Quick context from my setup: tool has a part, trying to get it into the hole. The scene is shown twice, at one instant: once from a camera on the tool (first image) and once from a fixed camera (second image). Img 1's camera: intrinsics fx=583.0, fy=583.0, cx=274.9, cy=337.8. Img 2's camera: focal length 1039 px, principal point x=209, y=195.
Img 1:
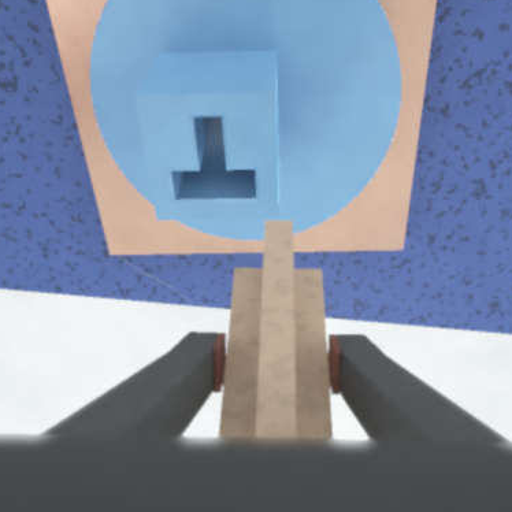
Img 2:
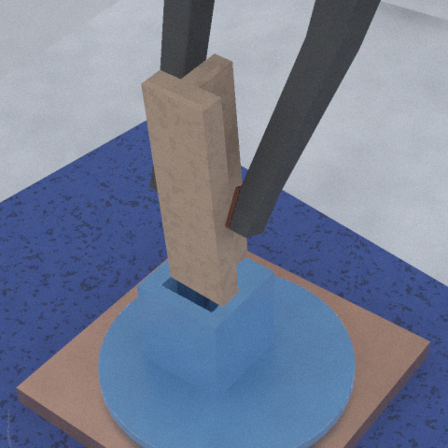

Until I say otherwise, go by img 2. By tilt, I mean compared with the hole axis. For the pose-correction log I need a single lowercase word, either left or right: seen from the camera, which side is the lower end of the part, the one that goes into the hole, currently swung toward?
right

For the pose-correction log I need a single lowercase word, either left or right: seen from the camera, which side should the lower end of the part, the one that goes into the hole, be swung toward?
left

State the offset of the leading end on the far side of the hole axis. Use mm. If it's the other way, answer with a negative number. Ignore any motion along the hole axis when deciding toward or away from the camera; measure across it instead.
-25

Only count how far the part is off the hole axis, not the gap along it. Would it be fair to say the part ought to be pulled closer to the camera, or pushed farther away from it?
pushed

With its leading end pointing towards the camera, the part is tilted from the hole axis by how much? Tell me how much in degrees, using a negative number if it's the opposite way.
-4

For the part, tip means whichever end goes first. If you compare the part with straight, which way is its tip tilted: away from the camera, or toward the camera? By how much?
Away from the camera, 4 degrees

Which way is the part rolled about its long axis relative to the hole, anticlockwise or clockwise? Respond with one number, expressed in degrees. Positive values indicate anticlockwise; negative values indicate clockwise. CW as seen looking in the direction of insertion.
-2

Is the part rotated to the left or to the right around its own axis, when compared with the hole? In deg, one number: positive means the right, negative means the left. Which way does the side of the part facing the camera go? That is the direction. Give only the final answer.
-2
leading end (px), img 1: x=278, y=255
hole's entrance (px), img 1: x=211, y=161
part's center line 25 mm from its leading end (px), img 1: x=277, y=317
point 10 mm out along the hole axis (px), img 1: x=208, y=176
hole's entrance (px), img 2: x=206, y=278
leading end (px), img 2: x=218, y=273
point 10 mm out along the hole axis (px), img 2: x=205, y=259
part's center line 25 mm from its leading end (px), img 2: x=213, y=222
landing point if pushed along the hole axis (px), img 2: x=220, y=324
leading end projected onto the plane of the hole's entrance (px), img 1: x=279, y=209
